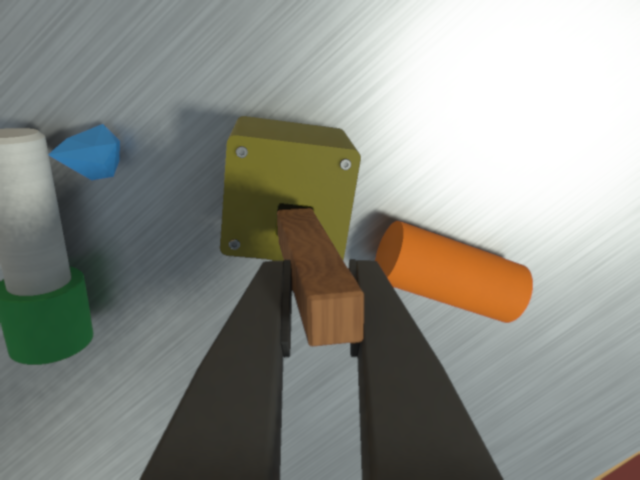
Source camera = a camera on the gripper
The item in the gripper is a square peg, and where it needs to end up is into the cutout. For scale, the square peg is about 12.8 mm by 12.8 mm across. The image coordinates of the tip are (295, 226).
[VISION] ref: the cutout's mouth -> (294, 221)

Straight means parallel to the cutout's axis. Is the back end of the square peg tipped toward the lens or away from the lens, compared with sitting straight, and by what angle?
Toward the lens, 3°

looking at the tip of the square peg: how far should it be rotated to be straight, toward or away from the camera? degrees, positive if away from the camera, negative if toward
-3°

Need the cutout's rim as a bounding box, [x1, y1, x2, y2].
[274, 203, 313, 239]

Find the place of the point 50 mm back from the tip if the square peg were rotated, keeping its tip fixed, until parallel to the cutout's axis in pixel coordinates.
(301, 292)

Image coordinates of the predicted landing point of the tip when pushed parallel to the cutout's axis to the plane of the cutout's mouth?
(294, 217)

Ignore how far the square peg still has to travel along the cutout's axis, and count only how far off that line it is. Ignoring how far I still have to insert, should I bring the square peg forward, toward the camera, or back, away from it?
I should bring it back.

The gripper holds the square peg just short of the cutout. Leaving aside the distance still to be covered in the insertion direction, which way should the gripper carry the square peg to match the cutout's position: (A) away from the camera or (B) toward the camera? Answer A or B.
A

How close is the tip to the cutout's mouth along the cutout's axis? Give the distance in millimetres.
9 mm

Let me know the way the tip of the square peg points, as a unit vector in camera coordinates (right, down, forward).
[-0.17, -0.32, 0.93]

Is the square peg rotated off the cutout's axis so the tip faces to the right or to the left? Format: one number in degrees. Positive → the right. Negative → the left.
-6

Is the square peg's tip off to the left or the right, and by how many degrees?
The left, 6°

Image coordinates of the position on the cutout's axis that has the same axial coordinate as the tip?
(295, 230)

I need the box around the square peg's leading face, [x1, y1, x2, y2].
[279, 210, 310, 241]

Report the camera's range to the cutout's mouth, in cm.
18.8 cm

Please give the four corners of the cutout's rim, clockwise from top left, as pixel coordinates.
(278, 203), (313, 206), (309, 239), (274, 235)

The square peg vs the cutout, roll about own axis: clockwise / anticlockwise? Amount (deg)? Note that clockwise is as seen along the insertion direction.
Anticlockwise, 8°

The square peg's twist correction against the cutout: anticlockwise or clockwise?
The twist correction is clockwise.

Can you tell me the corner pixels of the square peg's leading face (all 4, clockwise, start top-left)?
(279, 212), (310, 210), (310, 239), (280, 241)

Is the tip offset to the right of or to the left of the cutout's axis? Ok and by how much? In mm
0 mm

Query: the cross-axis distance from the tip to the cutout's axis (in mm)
2 mm
